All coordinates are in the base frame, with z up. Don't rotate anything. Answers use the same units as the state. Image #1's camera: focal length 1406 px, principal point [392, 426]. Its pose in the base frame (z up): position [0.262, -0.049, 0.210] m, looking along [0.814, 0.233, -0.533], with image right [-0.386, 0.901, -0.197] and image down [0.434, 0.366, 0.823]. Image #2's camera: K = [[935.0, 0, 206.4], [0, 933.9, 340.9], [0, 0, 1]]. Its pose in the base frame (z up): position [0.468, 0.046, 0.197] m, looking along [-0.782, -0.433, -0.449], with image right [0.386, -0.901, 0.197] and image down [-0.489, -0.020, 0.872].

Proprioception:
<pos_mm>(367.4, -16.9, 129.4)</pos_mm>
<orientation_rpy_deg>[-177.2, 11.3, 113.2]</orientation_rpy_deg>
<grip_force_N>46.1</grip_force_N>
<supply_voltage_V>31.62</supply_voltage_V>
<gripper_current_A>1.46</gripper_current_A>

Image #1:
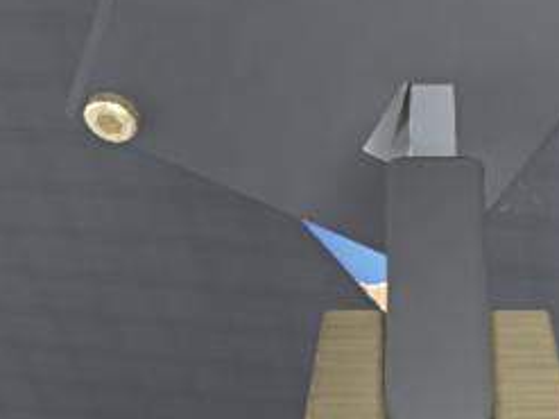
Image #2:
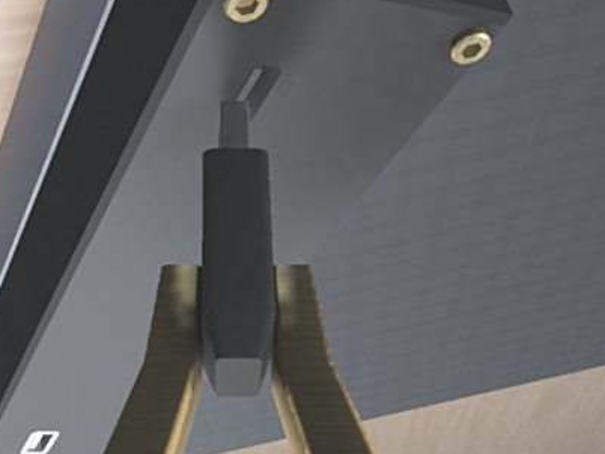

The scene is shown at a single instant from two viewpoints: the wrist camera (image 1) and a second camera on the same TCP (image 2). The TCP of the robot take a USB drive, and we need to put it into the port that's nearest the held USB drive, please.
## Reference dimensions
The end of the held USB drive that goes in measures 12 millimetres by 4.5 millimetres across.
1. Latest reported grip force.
46.1 N
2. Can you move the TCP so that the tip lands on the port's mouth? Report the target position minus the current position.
(4.8, -1.7, -2.5)
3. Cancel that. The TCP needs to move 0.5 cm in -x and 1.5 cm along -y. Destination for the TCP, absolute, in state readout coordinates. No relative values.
(362.4, -31.9, 129.4)
